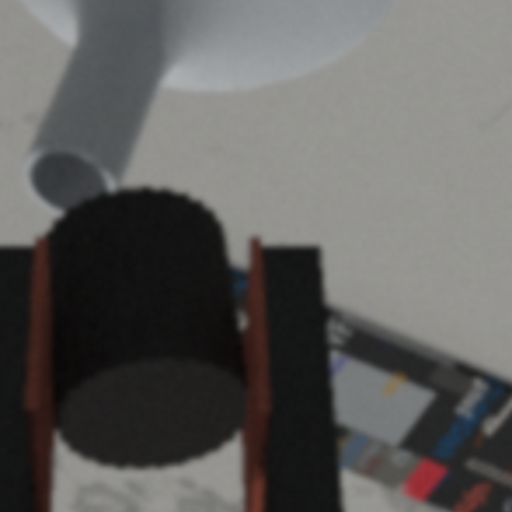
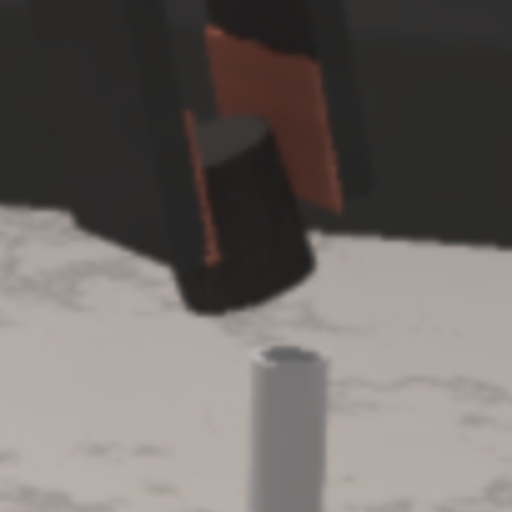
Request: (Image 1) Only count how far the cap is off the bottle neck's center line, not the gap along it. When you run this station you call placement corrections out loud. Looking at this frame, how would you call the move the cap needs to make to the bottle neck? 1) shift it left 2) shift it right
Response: 1

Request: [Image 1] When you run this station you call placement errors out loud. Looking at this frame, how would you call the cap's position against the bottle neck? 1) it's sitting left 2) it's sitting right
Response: 2

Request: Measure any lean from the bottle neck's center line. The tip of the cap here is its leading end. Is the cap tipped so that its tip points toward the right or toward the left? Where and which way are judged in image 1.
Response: Its tip points toward the left.

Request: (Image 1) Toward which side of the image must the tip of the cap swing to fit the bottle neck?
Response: Right

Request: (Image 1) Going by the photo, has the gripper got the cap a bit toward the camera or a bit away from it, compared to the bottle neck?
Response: A bit toward the camera, 7.1 mm.

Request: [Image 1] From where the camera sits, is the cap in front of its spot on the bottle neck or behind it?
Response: in front

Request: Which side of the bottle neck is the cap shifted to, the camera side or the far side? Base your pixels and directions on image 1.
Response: The camera side, 7.1 mm.
